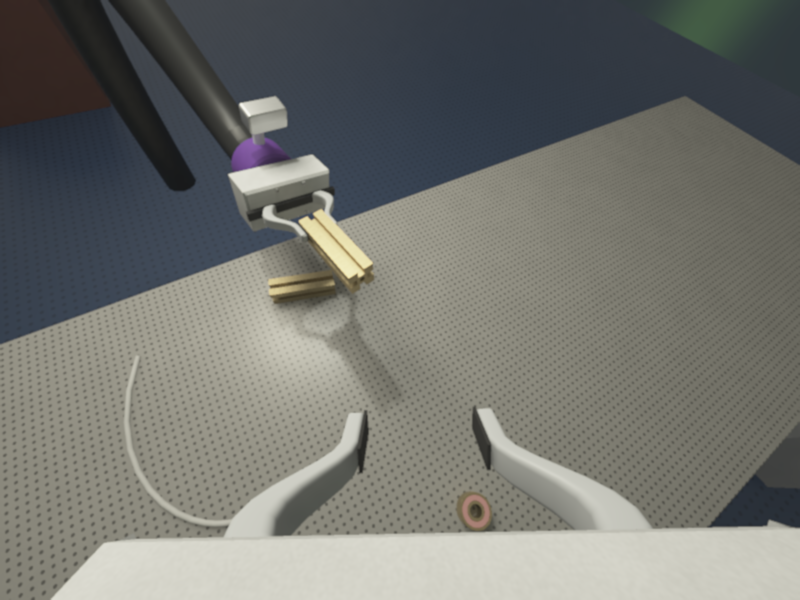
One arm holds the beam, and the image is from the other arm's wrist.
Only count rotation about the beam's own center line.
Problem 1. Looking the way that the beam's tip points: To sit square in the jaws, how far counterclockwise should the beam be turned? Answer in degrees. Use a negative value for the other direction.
11
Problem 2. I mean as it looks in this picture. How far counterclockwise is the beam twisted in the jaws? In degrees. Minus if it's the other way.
11
